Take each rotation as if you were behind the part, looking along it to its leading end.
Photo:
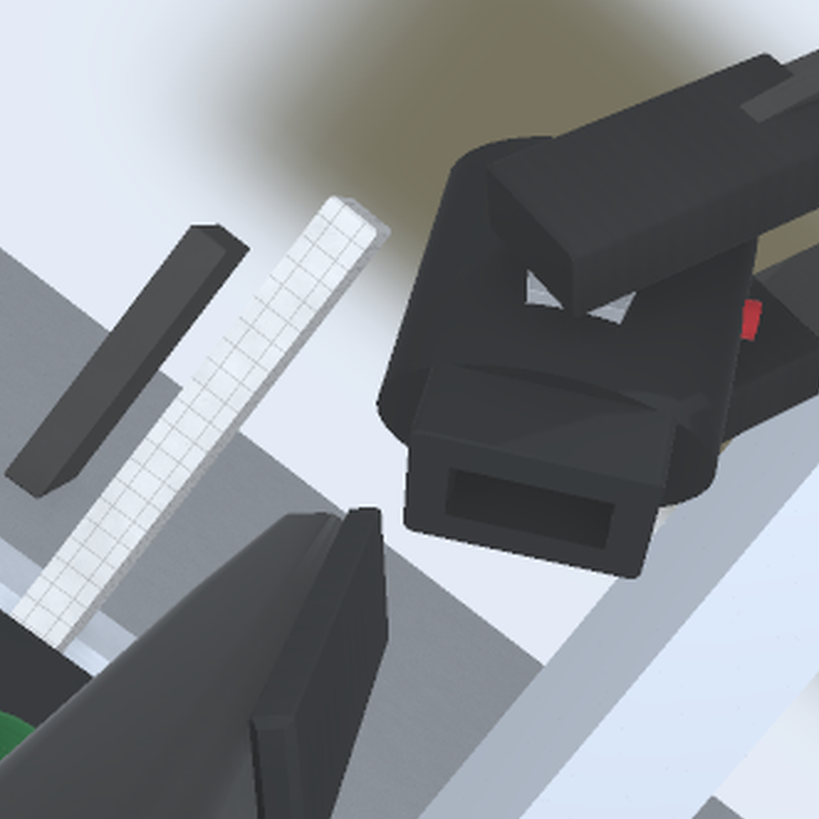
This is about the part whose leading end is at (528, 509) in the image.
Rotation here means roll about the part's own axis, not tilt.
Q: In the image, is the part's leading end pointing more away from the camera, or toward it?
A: toward
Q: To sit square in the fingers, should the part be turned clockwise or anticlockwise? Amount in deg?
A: clockwise, 8.2°
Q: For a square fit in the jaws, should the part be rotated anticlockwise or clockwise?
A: clockwise
